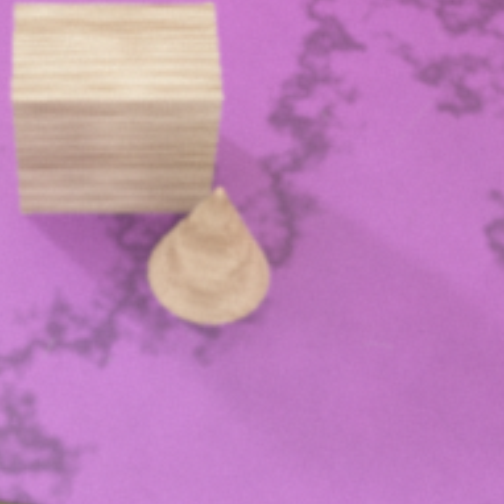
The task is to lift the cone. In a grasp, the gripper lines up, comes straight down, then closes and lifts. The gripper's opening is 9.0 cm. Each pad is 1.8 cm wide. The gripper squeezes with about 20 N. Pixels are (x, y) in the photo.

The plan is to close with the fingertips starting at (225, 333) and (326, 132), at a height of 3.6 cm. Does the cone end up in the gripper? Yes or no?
No
